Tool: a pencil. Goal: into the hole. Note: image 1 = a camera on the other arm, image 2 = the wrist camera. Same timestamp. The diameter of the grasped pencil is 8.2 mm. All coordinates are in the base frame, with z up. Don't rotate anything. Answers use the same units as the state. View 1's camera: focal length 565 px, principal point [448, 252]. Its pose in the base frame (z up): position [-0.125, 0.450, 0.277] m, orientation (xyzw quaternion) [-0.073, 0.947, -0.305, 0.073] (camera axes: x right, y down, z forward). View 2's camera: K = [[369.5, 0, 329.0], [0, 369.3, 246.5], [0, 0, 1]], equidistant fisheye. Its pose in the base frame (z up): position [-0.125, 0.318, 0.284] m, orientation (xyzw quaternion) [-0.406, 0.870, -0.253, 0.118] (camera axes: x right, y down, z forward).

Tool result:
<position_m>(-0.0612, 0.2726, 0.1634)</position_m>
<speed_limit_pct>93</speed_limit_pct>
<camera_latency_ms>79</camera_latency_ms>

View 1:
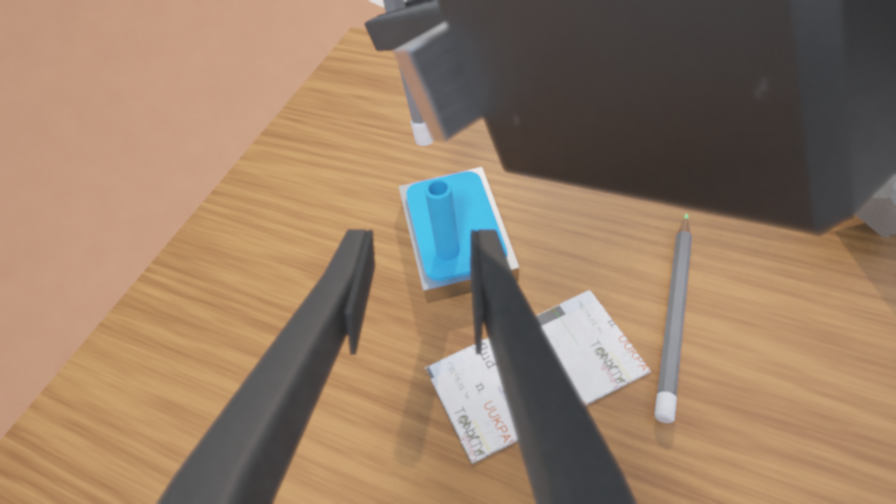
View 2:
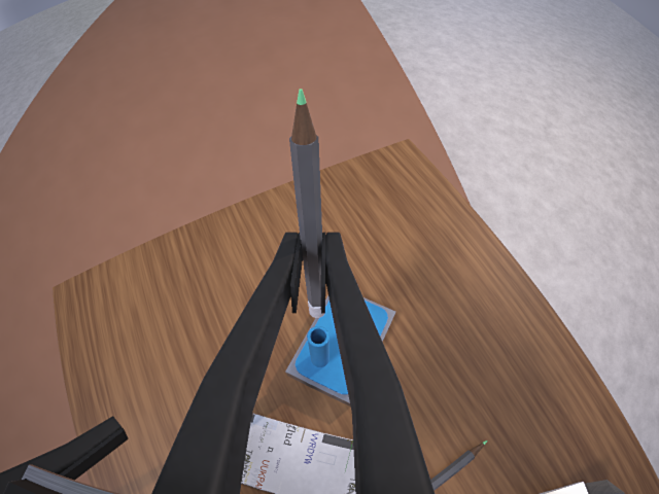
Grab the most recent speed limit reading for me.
93%

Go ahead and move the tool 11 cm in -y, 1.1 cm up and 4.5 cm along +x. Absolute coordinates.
(-0.0162, 0.1626, 0.1744)
